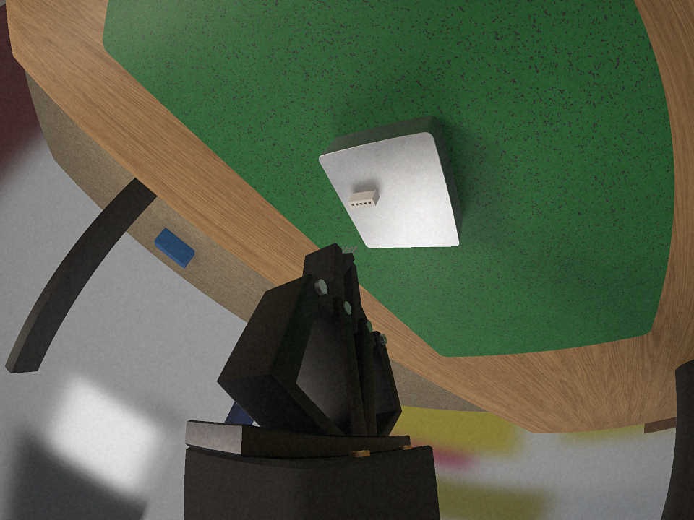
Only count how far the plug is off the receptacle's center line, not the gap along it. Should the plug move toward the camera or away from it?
toward

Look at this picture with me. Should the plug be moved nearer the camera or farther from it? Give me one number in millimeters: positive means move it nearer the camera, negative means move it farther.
+1.8 mm

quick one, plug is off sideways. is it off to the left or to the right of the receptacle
to the right

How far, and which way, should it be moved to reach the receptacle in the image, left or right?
3.5 mm left

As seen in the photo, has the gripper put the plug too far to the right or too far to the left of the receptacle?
It has put it too far to the right.

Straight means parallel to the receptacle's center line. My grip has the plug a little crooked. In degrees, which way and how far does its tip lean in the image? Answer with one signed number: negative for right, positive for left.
-8°
